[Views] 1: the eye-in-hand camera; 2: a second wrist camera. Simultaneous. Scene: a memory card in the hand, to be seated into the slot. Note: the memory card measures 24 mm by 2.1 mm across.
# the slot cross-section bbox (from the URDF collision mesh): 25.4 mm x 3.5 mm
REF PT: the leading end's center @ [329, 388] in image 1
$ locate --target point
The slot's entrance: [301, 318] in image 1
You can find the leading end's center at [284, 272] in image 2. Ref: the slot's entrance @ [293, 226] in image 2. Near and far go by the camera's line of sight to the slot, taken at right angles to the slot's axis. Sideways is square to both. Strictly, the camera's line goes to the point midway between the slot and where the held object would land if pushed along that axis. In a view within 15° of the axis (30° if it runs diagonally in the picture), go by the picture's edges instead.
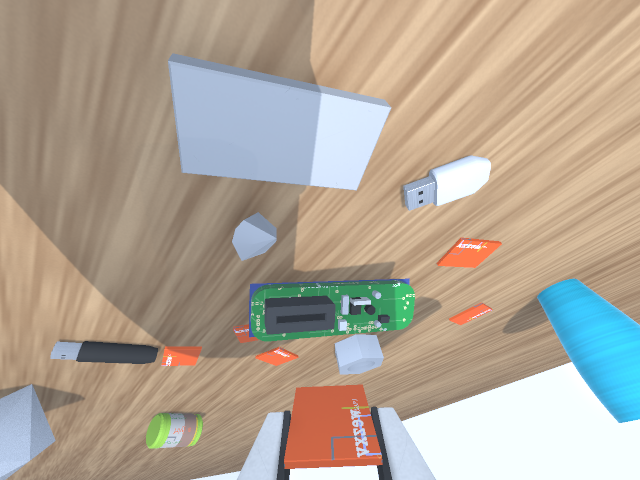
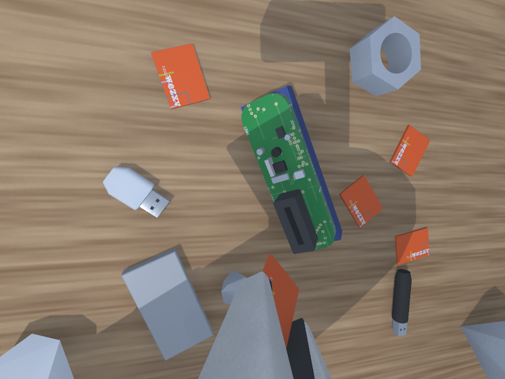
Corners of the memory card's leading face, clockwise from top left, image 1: [296, 387], [362, 384], [362, 389], [296, 392]
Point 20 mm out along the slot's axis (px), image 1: [311, 336]
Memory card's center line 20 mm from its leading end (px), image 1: [331, 428]
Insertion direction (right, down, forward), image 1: [-0.27, -0.12, 0.96]
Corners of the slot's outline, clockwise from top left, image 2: [283, 208], [289, 207], [303, 244], [298, 245]
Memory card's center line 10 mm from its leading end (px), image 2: [278, 293]
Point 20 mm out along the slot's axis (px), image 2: [285, 244]
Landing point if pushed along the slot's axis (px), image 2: [304, 223]
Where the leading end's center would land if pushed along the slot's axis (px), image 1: [303, 331]
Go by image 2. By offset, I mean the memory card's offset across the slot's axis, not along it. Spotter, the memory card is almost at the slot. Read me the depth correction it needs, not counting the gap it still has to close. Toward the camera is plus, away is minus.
-5.3 mm
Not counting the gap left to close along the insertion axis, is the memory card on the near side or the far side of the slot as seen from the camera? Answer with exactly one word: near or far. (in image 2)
near
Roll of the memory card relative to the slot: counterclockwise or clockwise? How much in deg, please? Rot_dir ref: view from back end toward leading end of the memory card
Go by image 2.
4.6 degrees counterclockwise
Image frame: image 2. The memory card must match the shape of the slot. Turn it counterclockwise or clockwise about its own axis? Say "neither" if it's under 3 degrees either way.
Clockwise
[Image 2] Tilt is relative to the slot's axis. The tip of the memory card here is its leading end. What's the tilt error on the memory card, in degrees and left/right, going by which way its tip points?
6.4° left
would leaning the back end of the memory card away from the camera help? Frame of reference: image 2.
no
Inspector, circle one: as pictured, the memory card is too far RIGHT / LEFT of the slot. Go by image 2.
Right
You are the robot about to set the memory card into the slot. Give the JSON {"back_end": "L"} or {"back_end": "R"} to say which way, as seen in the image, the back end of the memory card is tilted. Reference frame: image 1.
{"back_end": "L"}
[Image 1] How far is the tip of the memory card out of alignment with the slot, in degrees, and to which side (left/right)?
12.1 degrees, right
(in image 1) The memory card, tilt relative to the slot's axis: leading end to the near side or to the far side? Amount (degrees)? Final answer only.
12.0 degrees to the far side
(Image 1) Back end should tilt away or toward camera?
away
